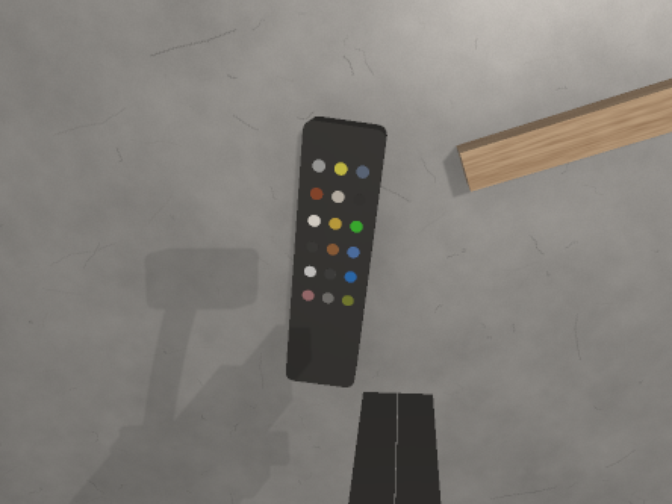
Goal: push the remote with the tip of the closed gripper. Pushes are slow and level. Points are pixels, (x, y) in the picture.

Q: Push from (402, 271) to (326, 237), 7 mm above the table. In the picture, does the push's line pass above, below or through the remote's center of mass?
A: Above it

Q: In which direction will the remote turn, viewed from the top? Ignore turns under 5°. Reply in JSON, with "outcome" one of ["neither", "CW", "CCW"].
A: {"outcome": "CCW"}
